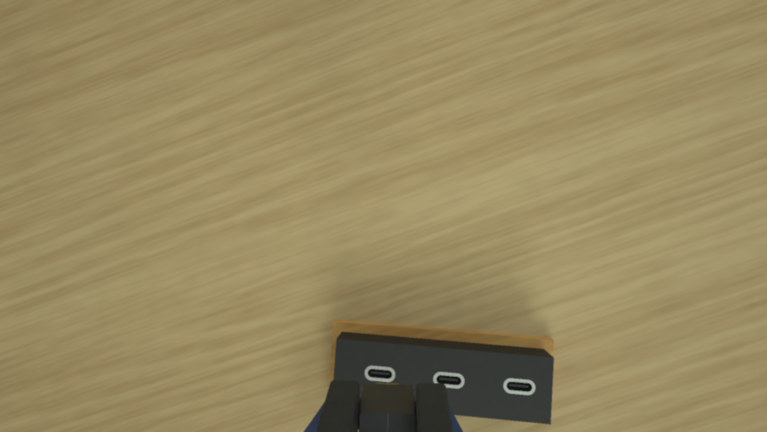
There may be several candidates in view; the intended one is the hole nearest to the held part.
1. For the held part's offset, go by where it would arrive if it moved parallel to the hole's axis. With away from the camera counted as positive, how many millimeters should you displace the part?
7 mm

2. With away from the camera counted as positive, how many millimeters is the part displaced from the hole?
-7 mm

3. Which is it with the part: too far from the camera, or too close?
Too close to the camera, 7 mm.

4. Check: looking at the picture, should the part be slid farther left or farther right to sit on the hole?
Farther left

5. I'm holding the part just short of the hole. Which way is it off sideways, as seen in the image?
Right.

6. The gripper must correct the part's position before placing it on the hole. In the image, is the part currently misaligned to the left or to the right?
To the right

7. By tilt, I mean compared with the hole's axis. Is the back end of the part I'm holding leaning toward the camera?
Yes.

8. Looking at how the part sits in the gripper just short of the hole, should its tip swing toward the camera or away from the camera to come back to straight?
Its tip should swing 3.0° toward the camera.

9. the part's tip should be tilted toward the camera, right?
yes

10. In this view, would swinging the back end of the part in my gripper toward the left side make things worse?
No

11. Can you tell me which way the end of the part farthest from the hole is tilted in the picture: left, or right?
Right

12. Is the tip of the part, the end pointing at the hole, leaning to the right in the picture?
No
